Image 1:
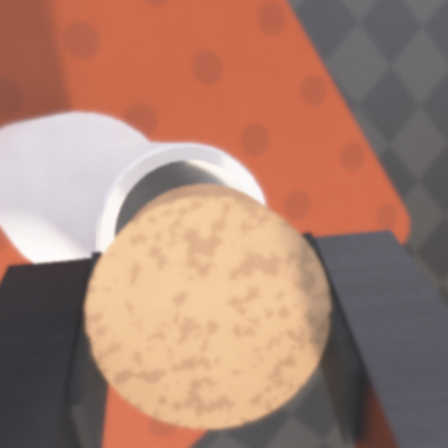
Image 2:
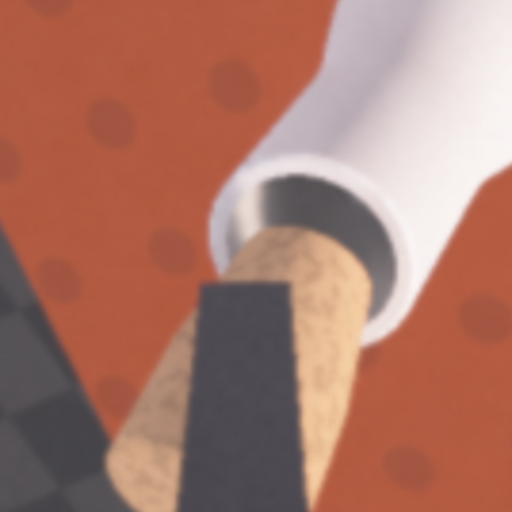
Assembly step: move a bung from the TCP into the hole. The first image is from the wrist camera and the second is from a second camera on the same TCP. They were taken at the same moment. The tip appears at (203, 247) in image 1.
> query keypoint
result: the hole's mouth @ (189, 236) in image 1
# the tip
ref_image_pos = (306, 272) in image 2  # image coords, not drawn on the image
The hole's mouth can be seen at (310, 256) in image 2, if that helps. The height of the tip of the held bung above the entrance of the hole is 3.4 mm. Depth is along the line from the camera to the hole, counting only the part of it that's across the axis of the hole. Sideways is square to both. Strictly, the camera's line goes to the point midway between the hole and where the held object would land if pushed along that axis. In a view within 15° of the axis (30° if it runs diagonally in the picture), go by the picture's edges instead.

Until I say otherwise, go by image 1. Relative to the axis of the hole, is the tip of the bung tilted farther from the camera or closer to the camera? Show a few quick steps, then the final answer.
Tip at (203, 247)
20 mm back along its center line: (208, 297)
If it were straight, that would be at (292, 283)
The difference has a component of 65.3 px closer to the camera
At about 10.86 px/mm, that's 65.3 / 10.86 = 6.0 mm
Its tail end leans asin(6.0 / 20) = 17° that way, so its tip points farther from the camera
=> farther
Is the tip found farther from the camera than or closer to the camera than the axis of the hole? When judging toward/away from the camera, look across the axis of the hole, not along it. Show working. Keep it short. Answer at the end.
Image 1: tip at (203, 247), hole at (189, 236)
Image 2: tip at (306, 272), hole at (310, 256)
Let g be the gap along the axis, d the offset away from image 1's camera, and s the offset downward in image 1
s ≈ 0.6 mm
In image 1 it looks 1.9 mm out along the axis: 0.37 g + 0.93 d - 0.01 s = 1.9
In image 2 it looks 1.5 mm out along the axis: 0.58 g - 0.81 d + 0.09 s = 1.5
Solving: g = 3.4 mm, d = 0.7 mm
=> farther
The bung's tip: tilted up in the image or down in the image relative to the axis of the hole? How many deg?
up, 10°
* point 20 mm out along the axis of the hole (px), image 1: (269, 267)
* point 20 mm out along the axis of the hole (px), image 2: (232, 368)
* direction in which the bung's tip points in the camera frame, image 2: [0.35, -0.70, 0.62]
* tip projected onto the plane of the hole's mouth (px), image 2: (318, 255)
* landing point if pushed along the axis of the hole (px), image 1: (192, 243)
